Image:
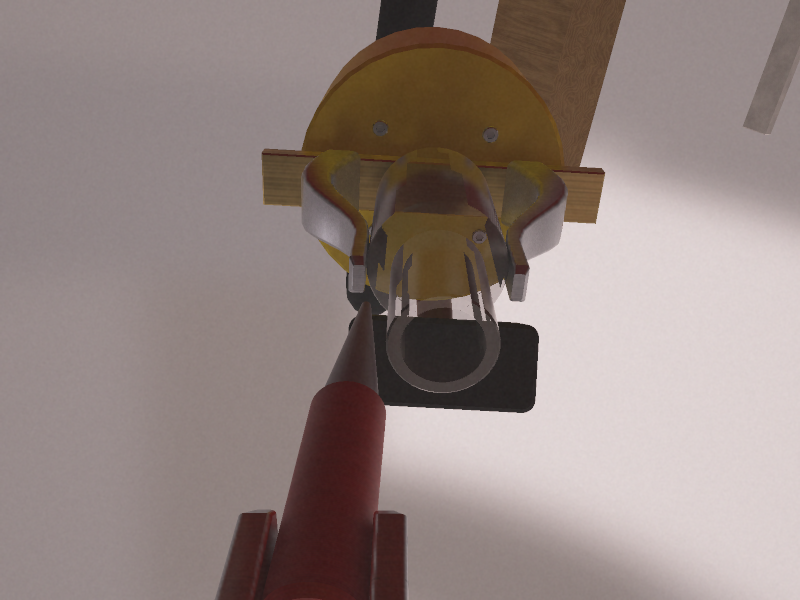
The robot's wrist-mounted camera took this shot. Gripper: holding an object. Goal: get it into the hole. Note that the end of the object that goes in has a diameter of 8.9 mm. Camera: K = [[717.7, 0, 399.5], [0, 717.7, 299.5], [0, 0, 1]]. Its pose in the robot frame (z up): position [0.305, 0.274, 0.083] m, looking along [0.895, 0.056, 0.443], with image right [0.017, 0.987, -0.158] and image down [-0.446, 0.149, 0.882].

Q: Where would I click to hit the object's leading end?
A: [366, 305]

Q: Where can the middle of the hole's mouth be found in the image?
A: [443, 346]

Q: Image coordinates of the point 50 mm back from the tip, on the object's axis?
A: [333, 497]

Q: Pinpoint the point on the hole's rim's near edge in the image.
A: [445, 307]

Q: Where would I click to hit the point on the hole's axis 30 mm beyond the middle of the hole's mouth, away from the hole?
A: [450, 444]

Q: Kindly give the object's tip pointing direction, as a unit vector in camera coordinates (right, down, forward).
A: [0.04, -0.45, 0.89]

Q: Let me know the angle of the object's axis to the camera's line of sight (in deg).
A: 28 degrees

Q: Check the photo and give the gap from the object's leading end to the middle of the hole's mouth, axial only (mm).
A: 2.4 mm

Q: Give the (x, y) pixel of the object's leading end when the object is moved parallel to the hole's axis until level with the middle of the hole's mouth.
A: [366, 299]

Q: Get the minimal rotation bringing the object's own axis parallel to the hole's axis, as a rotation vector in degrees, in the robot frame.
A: [0, -1, -1]

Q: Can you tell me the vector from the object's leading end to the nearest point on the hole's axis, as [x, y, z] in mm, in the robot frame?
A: [0.0, 15.7, 7.3]

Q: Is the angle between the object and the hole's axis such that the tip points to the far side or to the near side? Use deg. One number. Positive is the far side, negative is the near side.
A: 0

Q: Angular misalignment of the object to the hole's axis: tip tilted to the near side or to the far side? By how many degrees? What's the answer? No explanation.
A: 0 degrees

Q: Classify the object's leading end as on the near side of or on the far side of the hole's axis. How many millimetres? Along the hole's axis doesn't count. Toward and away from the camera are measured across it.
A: Near side, 9.5 mm

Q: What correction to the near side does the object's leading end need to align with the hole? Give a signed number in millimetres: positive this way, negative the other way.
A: -9.5

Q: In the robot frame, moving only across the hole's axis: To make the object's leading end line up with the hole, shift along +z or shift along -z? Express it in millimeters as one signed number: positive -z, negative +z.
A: -7.3
